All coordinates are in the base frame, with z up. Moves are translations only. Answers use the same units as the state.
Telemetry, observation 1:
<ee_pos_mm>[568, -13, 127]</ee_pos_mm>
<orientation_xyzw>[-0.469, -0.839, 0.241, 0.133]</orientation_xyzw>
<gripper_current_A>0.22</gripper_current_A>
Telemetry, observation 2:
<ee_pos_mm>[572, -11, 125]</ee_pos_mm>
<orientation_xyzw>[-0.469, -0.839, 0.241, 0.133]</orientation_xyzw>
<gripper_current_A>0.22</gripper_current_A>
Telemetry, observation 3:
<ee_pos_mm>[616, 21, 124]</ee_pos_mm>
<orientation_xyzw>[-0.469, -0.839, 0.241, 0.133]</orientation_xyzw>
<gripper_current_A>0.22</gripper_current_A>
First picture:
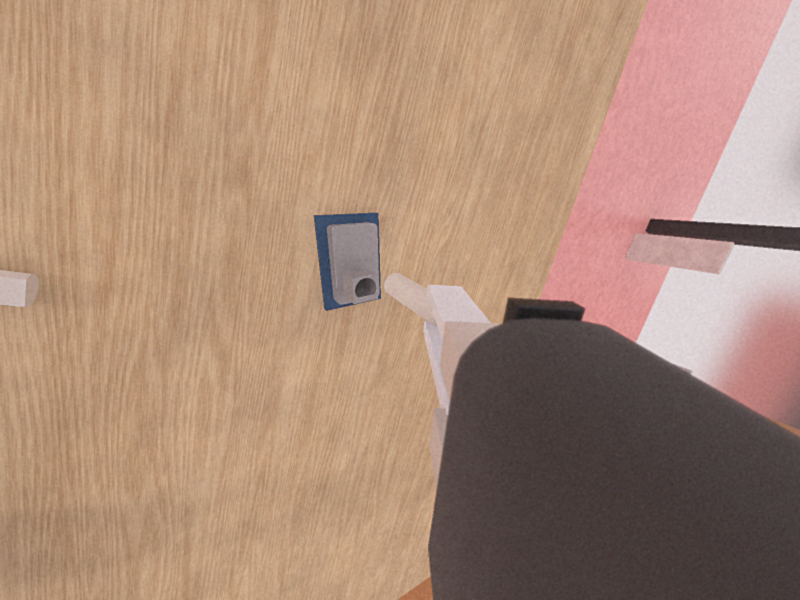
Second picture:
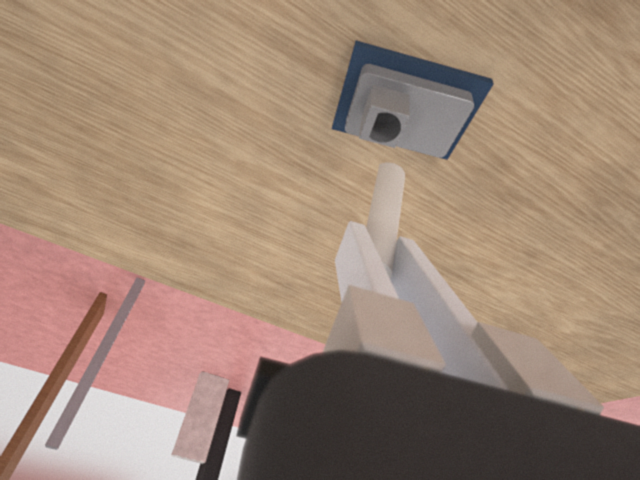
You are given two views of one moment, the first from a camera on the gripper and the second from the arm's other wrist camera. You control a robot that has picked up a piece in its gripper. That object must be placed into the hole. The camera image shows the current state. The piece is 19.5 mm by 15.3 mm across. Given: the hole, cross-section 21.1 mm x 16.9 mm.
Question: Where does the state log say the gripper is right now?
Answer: [616, 21, 124]
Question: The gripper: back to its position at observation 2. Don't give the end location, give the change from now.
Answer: [-44, -32, 1]
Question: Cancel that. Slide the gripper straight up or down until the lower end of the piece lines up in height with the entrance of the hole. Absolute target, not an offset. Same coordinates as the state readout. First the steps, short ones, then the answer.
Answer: Now at [616, 21, 124]
Move by [0, 0, -24]
x: 616 + 0 = 616
y: 21 + 0 = 21
z: 124 - 24 = 100
Answer: [616, 21, 100]
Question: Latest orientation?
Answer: [-0.469, -0.839, 0.241, 0.133]
